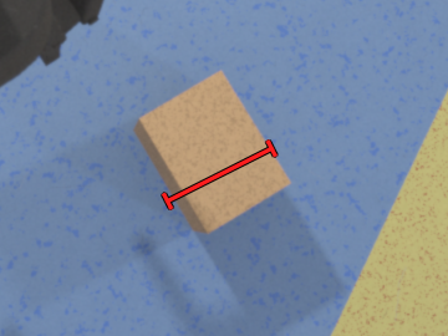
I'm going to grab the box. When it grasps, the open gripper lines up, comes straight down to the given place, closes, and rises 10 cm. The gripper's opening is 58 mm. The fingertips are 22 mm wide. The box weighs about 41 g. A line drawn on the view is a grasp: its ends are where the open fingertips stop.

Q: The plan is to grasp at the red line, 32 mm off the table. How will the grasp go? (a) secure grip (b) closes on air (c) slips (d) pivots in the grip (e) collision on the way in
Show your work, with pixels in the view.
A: Open fingertips: (167, 201) and (271, 148)
Way in: clear.
The fingers overlap it by 28 mm from their tips.
Width at the pads: 46 mm
Once gripped, the pads press on it head-on.
Weight: about 41 g
Center of mass: (206, 154), 11 mm horizontally from the middle of where it's gripped
The pads can hold that.
Answer: a
